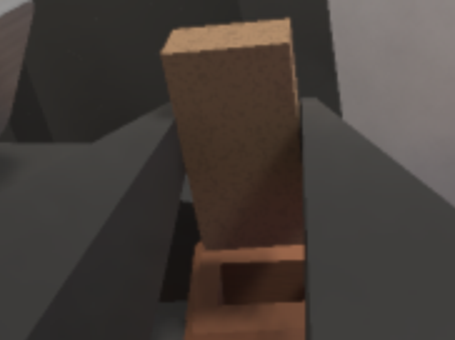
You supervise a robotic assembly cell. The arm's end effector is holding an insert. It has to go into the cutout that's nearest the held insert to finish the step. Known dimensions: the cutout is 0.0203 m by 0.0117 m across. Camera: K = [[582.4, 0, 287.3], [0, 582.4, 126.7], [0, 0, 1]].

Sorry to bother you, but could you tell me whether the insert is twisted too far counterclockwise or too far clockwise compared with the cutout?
Clockwise

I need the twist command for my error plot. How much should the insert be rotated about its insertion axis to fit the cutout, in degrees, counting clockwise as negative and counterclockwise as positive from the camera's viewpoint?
3°

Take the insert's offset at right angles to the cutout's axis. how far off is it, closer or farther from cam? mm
farther, 2 mm

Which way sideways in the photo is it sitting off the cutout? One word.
left

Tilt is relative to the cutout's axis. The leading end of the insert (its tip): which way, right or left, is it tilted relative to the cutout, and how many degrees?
Right, 5°

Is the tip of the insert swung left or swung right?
It's swung right.
